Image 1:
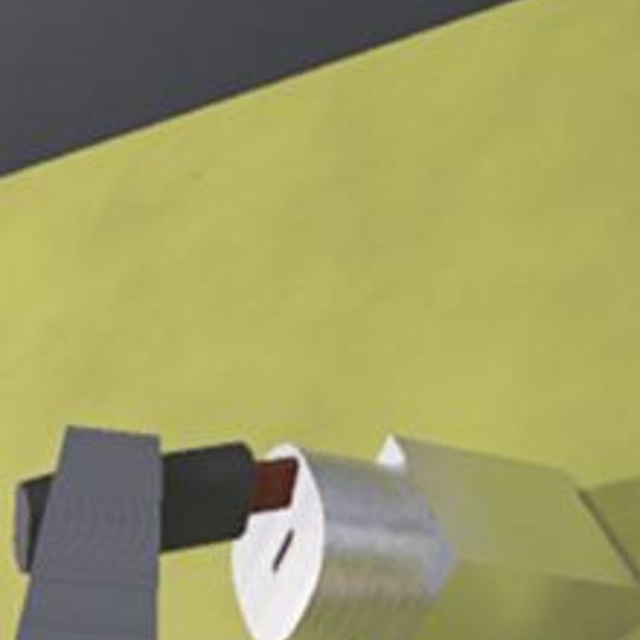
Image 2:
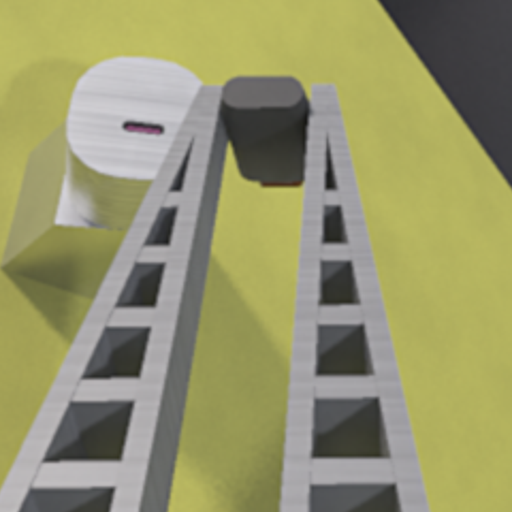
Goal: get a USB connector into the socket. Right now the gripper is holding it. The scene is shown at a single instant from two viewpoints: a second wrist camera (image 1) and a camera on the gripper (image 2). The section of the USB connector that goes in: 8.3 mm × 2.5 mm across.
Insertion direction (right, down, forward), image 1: [0.90, 0.18, 0.40]
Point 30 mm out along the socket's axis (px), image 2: (154, 30)
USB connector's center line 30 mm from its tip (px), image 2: (265, 107)
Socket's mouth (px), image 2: (143, 127)
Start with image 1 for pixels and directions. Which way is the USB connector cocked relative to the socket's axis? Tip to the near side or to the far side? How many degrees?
Far side, 1°
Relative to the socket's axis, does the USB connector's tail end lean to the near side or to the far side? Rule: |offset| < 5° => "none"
none
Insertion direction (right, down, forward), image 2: [-0.24, 0.66, 0.71]
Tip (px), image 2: (281, 182)
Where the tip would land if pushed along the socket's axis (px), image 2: (268, 225)
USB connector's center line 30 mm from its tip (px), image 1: (66, 520)
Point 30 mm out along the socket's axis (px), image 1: (96, 523)
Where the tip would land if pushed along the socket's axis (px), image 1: (397, 500)
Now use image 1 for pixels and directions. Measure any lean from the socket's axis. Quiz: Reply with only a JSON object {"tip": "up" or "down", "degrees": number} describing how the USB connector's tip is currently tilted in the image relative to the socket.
{"tip": "up", "degrees": 18}
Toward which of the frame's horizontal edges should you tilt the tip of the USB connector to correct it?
Toward the bottom edge
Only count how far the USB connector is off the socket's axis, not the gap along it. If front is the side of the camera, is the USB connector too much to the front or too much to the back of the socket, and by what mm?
Too much to the front, 31.7 mm.
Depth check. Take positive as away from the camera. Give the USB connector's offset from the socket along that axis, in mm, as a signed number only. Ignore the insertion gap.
-31.7
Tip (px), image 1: (293, 482)
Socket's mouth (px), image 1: (282, 551)
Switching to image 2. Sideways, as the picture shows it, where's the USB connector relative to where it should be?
Too far right
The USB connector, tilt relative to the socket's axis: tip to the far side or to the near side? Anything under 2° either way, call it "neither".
Far side
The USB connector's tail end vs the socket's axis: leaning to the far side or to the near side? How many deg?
Near side, 12°
